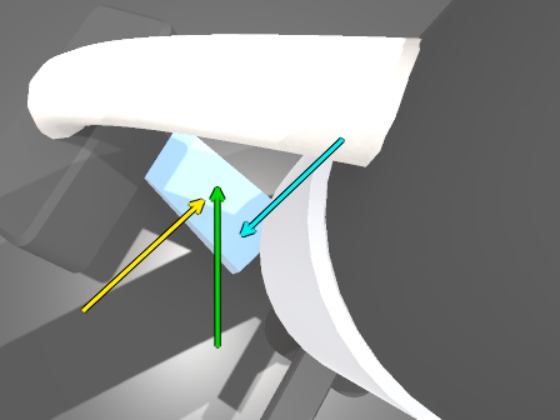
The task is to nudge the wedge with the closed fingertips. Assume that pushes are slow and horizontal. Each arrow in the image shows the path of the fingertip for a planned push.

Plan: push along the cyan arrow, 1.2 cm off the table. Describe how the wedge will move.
It slides, and turns clockwise by about 40° (seen from above).
